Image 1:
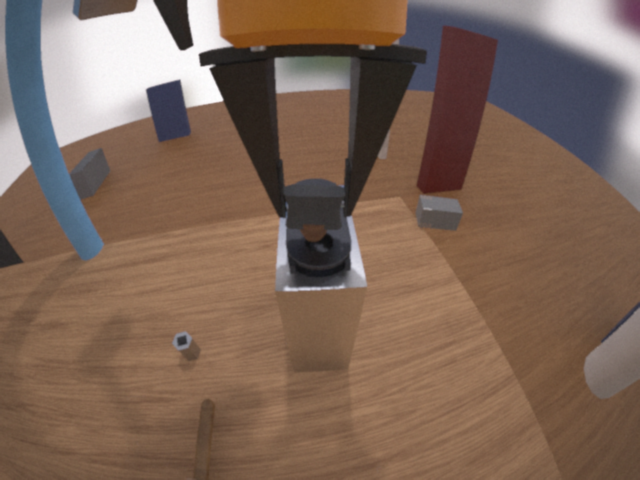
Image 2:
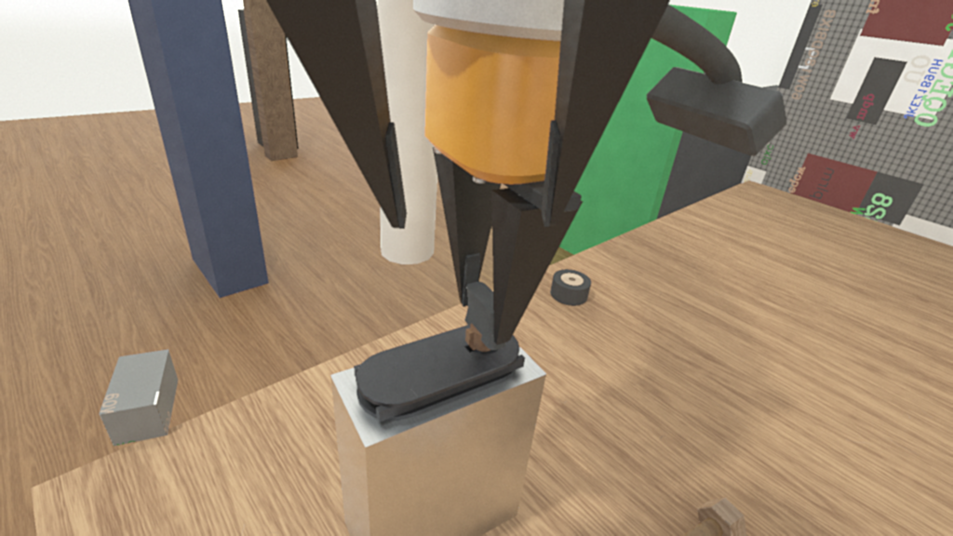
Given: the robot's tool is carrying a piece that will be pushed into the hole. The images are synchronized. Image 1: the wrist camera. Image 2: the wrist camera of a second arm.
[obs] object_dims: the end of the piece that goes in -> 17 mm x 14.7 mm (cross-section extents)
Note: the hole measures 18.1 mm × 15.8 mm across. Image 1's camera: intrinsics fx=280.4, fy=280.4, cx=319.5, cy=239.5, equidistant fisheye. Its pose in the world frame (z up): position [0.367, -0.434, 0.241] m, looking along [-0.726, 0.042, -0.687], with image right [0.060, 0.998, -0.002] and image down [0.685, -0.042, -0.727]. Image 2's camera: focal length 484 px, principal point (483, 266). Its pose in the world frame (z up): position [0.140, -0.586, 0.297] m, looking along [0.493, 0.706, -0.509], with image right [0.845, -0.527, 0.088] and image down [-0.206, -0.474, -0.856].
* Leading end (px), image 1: (313, 235)
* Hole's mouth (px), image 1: (319, 241)
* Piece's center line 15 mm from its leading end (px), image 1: (313, 213)
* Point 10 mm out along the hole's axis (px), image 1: (319, 227)
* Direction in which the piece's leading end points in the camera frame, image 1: [-0.03, 0.73, 0.68]
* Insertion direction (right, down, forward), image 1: [0.00, 0.73, 0.69]
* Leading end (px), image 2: (483, 345)
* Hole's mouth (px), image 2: (484, 343)
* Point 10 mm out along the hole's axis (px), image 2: (486, 328)
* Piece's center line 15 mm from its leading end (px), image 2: (485, 321)
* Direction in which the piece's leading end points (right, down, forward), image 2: [-0.07, 0.87, 0.48]
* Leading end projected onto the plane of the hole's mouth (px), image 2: (483, 348)
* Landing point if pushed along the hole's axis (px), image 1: (313, 238)
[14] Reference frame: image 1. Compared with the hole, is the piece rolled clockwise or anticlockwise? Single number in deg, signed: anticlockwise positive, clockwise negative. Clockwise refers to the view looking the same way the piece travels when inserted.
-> -3
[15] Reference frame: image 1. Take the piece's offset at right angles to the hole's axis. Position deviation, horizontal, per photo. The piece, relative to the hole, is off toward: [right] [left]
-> Left
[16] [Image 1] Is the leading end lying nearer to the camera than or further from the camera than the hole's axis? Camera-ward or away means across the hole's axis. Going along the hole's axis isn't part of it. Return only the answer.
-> Further
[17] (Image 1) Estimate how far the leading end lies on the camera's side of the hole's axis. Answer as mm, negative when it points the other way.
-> -2.6
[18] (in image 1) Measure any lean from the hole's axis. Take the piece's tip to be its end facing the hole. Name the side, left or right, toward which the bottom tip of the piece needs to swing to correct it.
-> right
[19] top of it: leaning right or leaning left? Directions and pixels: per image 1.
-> right
